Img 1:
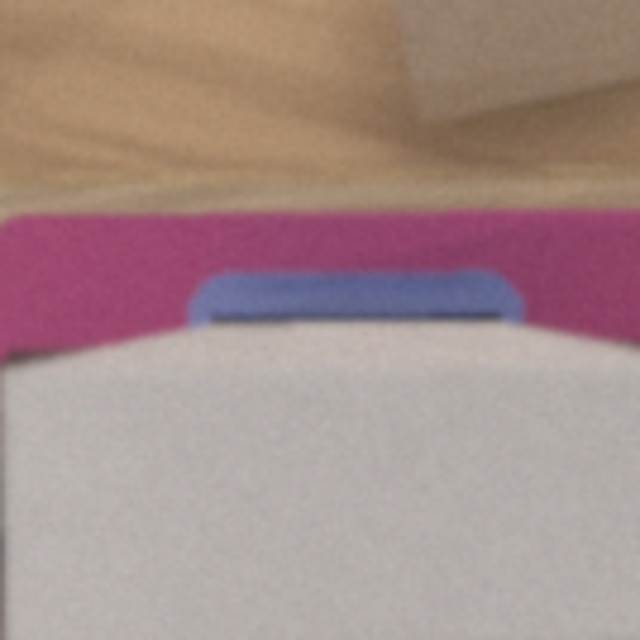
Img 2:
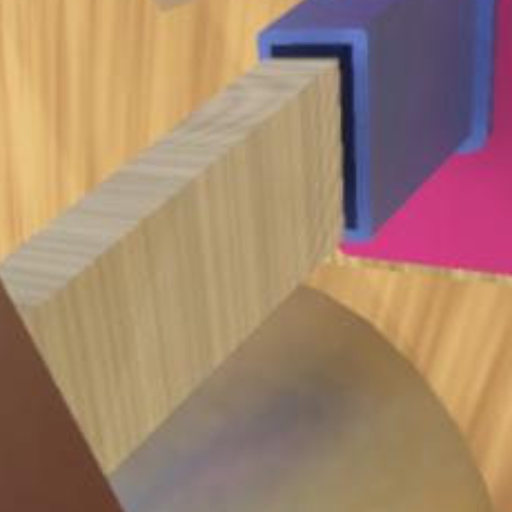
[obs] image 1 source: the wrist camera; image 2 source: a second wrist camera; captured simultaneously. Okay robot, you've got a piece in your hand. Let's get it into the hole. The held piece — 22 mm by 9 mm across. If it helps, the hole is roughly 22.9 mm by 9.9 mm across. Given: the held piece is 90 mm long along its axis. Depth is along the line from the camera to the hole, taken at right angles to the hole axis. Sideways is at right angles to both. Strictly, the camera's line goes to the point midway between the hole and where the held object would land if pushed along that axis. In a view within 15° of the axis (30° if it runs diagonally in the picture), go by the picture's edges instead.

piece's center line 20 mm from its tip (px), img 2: (218, 226)
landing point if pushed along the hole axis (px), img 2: (315, 140)
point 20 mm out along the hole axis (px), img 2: (229, 214)
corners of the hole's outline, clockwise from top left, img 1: (209, 316), (502, 313), (502, 438), (210, 441)
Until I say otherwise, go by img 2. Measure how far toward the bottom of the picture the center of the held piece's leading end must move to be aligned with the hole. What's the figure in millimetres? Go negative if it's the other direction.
0
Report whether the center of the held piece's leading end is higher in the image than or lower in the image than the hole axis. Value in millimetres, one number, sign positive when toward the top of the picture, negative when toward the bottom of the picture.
0
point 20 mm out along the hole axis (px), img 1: (356, 390)
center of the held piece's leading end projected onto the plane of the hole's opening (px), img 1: (354, 379)
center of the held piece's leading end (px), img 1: (354, 381)
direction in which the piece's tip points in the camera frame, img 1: [-0.01, -0.05, 1.00]
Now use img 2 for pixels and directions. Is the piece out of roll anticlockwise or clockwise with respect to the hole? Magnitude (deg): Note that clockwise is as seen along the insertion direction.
0.0 degrees
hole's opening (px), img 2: (314, 139)
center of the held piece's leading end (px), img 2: (305, 150)
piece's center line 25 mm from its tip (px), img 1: (354, 398)
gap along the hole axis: 3 mm
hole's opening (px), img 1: (356, 377)
